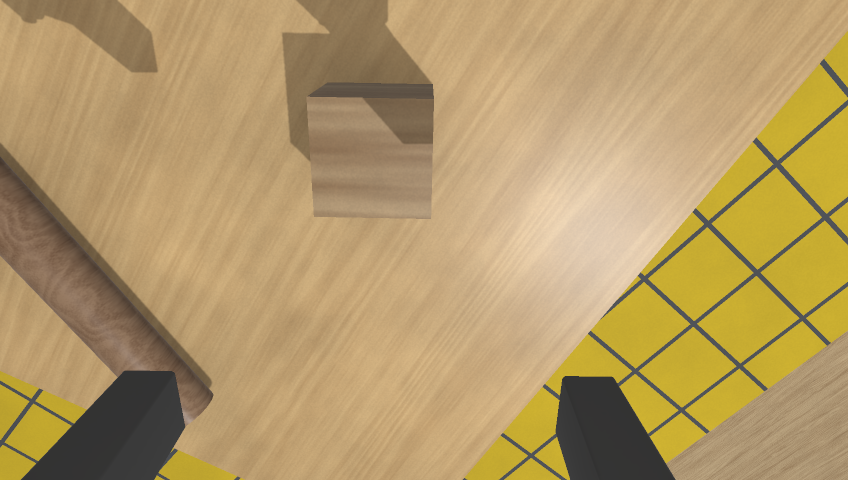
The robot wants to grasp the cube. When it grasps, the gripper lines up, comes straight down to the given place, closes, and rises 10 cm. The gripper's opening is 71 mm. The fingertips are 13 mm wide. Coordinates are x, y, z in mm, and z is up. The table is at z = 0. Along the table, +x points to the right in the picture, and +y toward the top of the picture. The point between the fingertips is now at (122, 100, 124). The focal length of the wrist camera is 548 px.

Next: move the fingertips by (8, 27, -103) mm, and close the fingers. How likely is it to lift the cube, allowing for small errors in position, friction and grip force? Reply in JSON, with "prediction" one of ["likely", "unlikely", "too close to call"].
{"prediction": "too close to call"}

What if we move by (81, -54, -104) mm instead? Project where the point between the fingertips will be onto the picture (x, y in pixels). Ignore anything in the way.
(603, 342)

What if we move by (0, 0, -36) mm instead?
(382, 307)

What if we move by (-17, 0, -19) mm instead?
(303, 345)

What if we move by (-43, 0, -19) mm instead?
(184, 346)

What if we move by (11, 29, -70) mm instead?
(429, 159)

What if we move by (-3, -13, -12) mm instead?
(363, 416)
